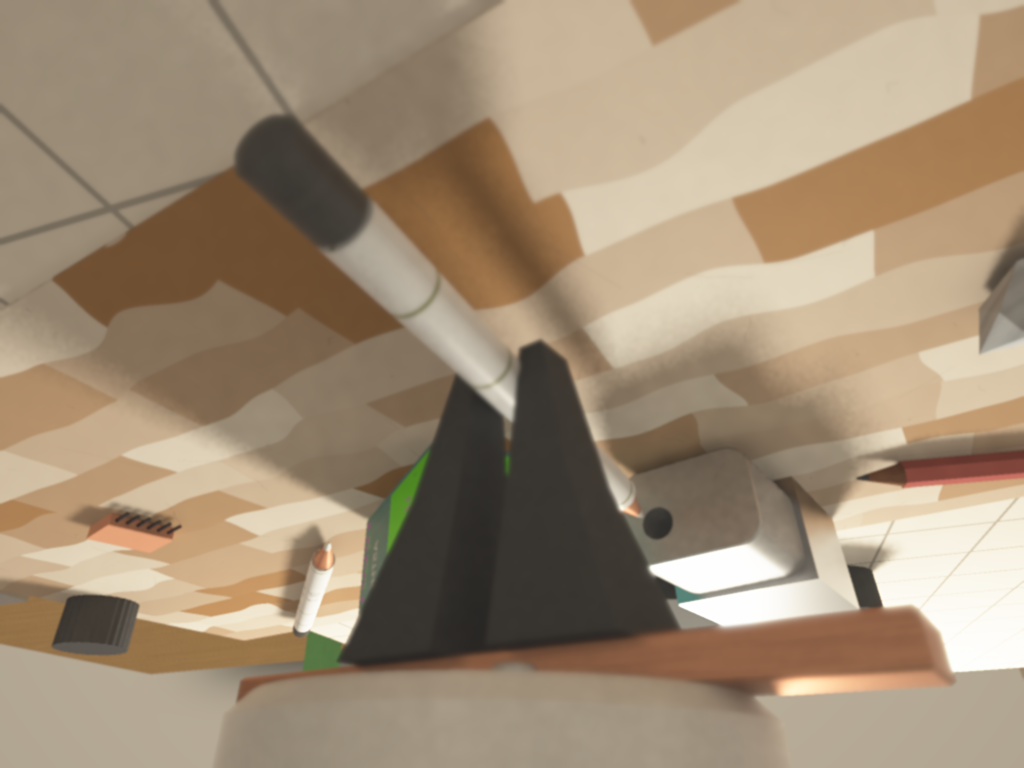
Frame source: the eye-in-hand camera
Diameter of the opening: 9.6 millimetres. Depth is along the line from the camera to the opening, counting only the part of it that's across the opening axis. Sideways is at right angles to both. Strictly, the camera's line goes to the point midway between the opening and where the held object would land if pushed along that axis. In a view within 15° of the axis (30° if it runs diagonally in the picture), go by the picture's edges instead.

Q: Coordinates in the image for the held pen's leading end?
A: [641, 516]

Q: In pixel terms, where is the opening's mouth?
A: [657, 523]

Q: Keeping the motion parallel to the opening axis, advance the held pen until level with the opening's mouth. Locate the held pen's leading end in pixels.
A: [658, 526]

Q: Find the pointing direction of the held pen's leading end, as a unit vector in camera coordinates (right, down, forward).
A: [0.44, 0.44, 0.78]

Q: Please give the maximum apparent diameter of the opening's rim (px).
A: 33

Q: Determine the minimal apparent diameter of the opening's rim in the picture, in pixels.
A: 30

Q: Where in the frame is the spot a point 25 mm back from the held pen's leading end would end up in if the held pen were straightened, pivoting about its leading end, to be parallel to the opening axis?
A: [595, 488]

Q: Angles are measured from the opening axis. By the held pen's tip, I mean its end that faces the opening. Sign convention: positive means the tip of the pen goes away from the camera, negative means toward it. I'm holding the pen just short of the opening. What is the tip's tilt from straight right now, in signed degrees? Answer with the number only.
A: 9

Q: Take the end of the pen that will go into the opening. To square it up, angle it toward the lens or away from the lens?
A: Toward the lens

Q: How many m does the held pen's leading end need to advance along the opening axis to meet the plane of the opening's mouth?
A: 0.0103 m

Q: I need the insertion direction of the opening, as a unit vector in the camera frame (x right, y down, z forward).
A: [0.60, 0.42, 0.69]

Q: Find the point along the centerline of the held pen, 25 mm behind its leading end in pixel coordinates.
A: [612, 487]

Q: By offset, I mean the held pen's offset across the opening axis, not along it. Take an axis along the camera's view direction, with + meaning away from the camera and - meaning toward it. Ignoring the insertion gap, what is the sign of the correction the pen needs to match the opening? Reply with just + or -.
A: +

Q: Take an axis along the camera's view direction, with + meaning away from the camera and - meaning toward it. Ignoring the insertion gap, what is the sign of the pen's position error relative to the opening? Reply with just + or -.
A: -

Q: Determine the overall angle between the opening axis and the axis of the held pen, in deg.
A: 10
